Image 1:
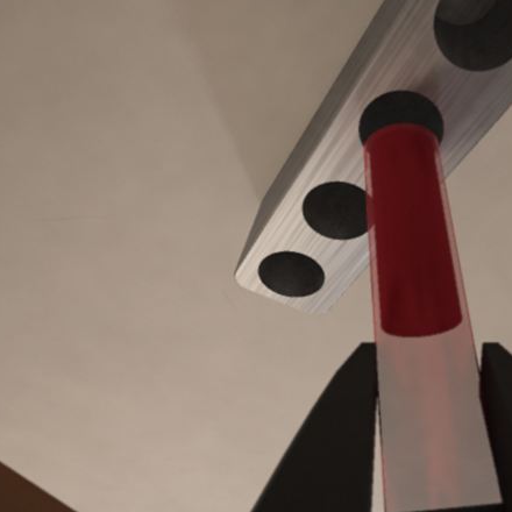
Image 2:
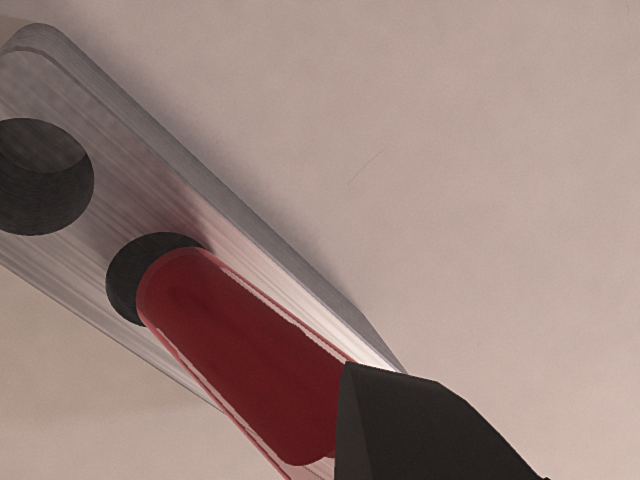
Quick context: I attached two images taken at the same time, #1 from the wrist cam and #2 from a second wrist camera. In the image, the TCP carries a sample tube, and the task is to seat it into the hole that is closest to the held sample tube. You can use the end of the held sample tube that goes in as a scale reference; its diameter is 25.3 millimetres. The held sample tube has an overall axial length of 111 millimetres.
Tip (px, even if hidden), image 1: (400, 148)
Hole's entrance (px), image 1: (401, 130)
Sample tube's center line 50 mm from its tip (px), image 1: (417, 283)
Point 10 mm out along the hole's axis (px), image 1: (401, 145)
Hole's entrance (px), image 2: (162, 281)
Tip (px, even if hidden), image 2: (180, 290)
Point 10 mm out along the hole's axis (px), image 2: (166, 299)
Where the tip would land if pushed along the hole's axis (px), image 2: (178, 283)
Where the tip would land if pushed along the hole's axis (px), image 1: (400, 142)
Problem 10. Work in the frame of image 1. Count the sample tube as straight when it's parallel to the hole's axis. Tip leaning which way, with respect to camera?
Toward the camera.
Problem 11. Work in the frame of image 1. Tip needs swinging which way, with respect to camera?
Away from the camera.
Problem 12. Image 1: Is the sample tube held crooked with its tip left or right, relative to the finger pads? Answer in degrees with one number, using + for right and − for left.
-5
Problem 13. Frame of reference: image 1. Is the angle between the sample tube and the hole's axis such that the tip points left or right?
Left
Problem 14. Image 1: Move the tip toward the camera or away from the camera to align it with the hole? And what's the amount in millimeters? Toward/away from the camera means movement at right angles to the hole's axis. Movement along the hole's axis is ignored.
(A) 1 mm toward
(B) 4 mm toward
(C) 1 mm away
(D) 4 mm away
B
